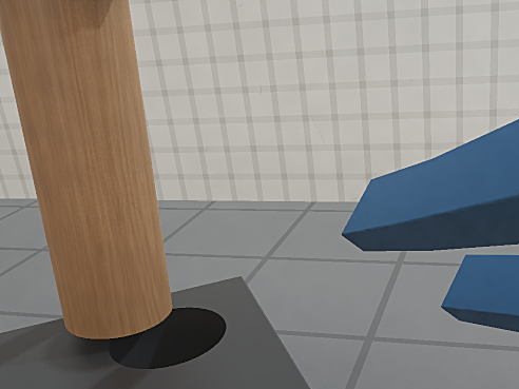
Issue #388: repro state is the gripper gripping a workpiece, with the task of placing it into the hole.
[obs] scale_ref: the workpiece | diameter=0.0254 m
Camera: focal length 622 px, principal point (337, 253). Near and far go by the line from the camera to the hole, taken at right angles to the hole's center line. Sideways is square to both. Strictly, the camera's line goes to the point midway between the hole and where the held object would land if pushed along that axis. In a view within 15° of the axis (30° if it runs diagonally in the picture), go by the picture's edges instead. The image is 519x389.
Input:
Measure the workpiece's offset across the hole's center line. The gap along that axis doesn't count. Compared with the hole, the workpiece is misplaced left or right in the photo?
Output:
Left
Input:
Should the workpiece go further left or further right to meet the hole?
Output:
right
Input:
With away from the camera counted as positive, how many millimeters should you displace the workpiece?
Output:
-12.0 mm
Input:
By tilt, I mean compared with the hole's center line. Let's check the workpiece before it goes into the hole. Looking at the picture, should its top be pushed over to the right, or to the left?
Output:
Left
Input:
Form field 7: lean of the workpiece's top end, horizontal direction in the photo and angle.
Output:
Right, 4°
